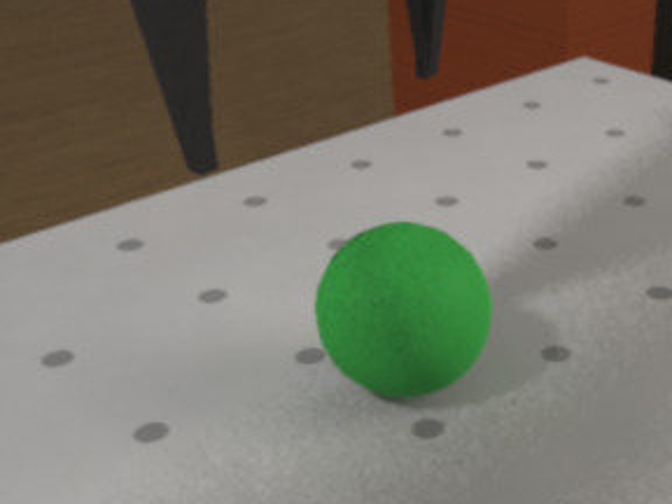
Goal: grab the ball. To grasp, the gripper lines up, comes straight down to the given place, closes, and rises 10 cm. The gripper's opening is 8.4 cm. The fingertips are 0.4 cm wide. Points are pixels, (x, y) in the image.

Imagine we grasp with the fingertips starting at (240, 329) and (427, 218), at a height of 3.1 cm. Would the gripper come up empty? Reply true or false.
true
